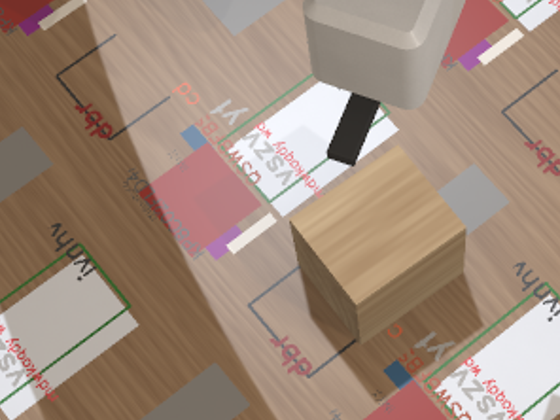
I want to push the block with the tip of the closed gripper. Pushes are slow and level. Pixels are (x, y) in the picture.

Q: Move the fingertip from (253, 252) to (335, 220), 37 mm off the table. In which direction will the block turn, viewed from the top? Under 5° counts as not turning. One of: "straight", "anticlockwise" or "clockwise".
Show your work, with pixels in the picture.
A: In the picture, it goes mostly right.
The center of mass is at (379, 246). Projected to the push's height, it's at (378, 239).
The push's line passes above the center of mass.
Pushing right, above the center of mass, turns it clockwise.
Answer: clockwise
